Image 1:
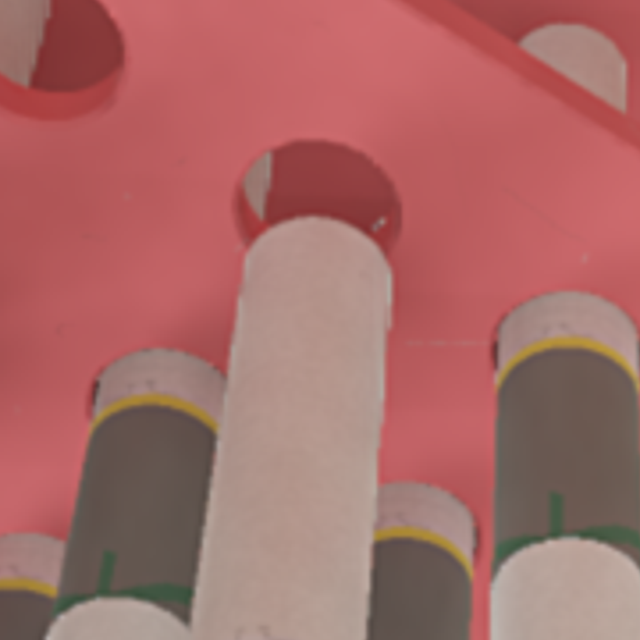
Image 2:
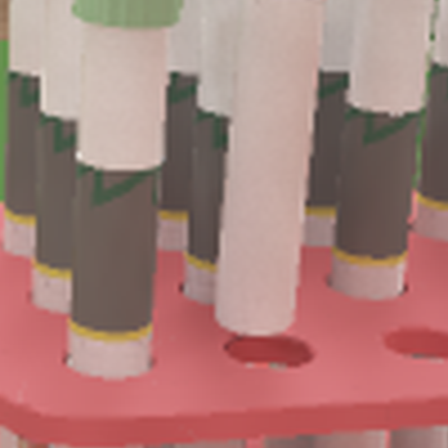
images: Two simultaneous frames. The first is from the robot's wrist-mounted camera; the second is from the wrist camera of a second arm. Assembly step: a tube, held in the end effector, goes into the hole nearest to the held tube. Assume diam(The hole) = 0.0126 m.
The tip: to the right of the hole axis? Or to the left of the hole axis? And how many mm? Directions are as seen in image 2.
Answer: 3 mm left
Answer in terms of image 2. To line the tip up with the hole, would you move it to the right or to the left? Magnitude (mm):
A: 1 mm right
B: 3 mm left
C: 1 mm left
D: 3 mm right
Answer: D
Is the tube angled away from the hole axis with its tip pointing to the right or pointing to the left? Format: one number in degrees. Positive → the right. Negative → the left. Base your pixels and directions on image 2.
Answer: -1
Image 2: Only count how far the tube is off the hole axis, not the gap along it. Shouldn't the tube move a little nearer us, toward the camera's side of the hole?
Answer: Yes
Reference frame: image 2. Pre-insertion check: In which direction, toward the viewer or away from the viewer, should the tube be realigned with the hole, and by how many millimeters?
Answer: Toward the viewer, 2 mm
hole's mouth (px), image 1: x=317, y=212
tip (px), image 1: x=317, y=274
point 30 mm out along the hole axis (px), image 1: x=290, y=448
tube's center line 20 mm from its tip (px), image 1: x=300, y=428
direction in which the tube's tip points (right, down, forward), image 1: [-0.01, -0.70, 0.71]
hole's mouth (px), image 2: x=270, y=350
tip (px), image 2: x=253, y=321
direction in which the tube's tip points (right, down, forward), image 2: [-0.06, 0.92, 0.38]
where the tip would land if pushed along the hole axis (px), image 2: x=251, y=343
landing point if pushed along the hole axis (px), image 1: x=320, y=249
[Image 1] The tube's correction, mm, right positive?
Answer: -1 mm
